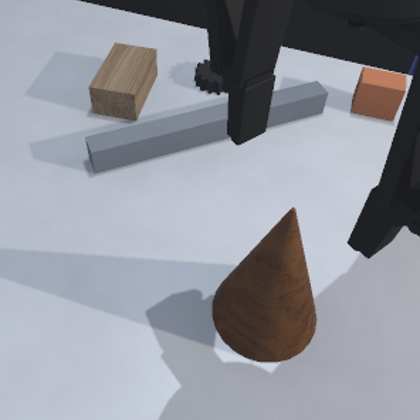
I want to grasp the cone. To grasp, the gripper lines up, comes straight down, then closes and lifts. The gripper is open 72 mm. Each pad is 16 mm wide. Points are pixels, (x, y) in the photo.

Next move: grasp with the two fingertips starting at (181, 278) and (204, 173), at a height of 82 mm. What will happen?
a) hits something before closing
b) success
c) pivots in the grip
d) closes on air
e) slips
d
